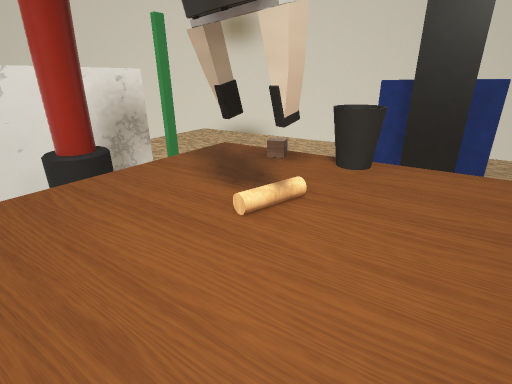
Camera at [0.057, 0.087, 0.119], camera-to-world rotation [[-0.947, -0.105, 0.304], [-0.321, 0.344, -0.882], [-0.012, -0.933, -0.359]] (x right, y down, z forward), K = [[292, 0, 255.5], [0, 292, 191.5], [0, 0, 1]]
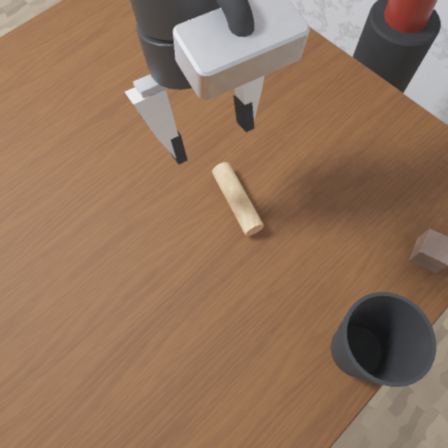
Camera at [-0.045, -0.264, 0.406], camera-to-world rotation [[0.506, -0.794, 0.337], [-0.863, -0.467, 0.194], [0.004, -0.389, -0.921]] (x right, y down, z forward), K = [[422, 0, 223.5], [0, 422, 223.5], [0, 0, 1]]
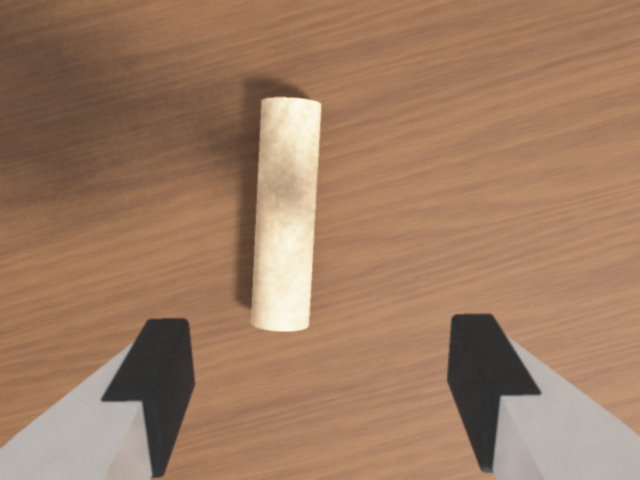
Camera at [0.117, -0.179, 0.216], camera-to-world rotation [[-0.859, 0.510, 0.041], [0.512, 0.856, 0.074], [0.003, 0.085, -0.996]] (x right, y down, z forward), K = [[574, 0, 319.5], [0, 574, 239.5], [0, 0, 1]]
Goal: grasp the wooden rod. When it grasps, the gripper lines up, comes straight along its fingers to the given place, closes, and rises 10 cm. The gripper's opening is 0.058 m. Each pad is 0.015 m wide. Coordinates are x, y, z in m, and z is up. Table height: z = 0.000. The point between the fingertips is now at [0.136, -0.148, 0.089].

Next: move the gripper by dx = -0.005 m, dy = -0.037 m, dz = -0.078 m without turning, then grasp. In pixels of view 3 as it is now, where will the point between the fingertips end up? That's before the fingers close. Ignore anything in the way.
[280, 196]

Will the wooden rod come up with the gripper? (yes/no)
yes

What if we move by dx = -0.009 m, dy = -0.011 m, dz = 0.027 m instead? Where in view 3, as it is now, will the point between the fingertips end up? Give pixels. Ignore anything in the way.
[333, 318]
